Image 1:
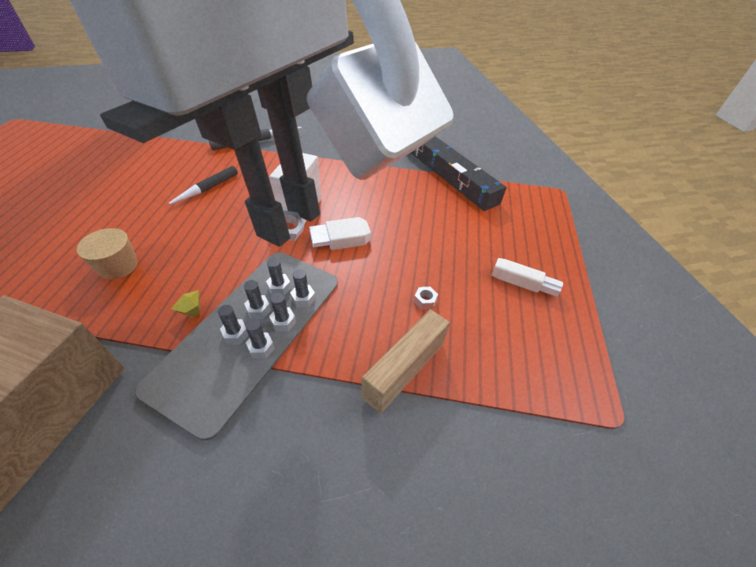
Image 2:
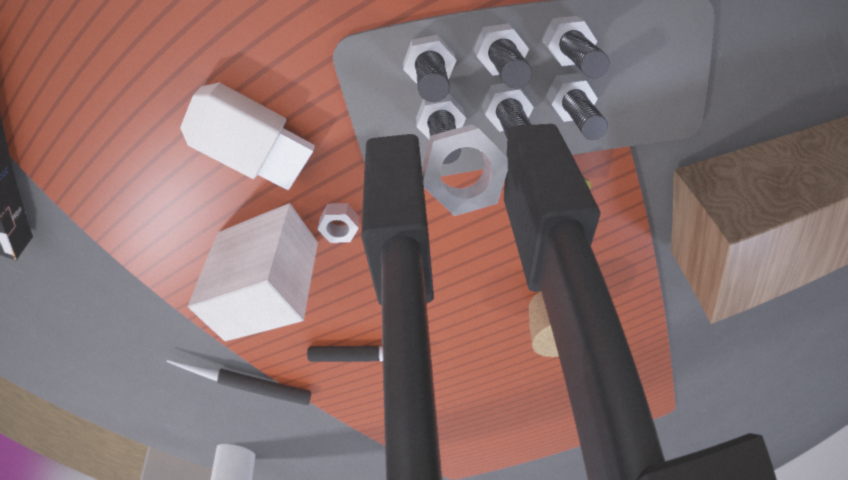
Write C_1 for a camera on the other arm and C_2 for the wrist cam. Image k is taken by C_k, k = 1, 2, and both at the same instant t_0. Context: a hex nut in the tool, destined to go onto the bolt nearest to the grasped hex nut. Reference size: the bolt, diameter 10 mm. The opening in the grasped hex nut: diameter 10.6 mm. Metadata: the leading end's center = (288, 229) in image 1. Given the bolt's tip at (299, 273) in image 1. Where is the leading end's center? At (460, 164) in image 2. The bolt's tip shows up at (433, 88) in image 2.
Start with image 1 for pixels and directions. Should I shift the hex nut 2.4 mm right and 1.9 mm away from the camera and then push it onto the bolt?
No. Tilt the hex nut's rear end 11 deg left and 18 deg away from the camera, pivoting on its leading end. Then make that move, and slide it straight on.
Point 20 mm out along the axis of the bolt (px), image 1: (296, 254)
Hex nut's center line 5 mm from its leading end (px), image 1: (288, 225)
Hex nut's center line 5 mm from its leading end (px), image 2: (463, 169)
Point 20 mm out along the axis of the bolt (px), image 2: (438, 116)
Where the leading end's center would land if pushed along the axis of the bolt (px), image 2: (444, 87)
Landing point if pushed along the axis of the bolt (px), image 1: (296, 276)
